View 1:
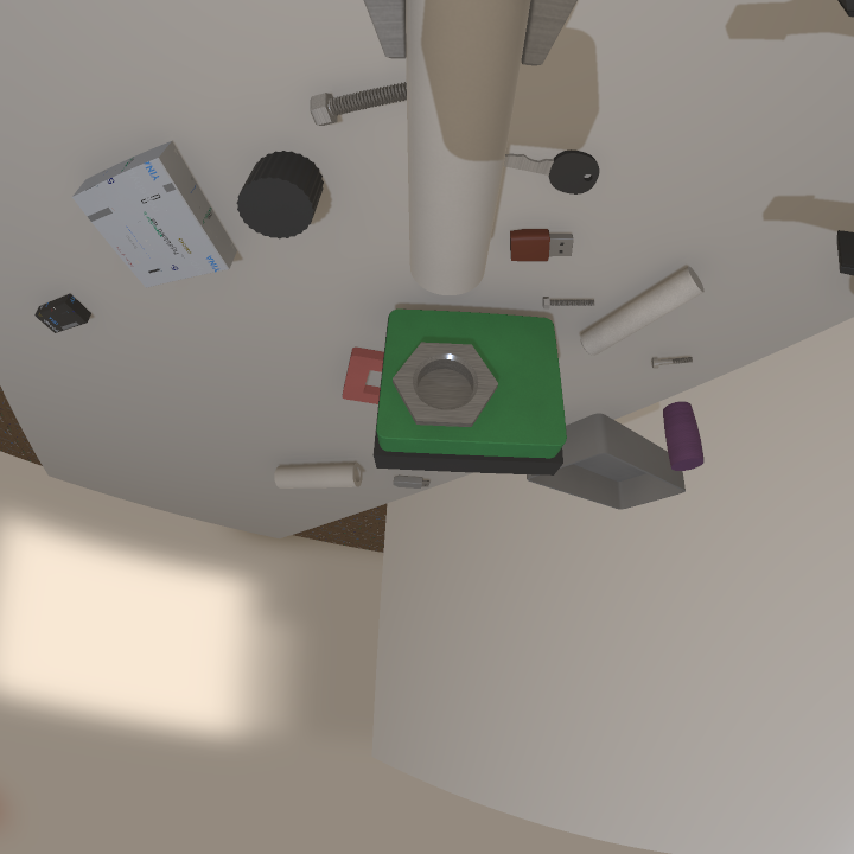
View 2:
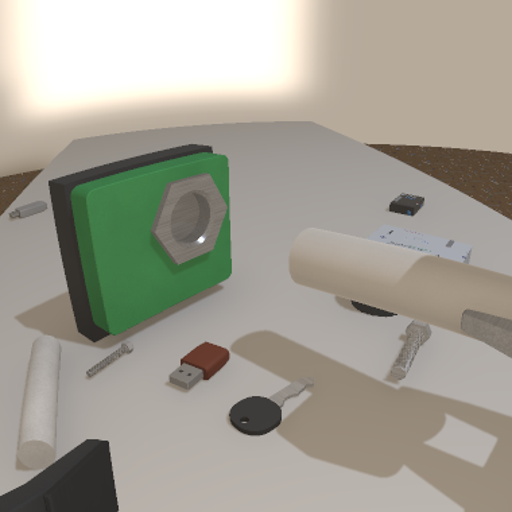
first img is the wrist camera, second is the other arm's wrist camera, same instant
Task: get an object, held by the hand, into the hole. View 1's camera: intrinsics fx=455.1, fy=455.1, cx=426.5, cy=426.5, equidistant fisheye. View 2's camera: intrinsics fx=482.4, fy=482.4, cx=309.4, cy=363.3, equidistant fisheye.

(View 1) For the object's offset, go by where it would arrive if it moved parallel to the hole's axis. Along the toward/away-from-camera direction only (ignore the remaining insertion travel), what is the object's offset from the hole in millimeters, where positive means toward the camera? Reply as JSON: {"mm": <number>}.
{"mm": -3}
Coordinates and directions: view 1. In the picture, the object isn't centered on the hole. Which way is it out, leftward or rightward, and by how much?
Leftward, 3 mm
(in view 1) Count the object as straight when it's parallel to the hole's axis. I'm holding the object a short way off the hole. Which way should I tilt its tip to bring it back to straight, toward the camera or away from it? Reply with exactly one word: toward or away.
toward
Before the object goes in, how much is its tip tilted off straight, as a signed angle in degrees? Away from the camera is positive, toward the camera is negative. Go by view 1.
+4°
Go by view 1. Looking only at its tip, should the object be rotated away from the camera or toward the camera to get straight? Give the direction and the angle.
Toward the camera, 4°
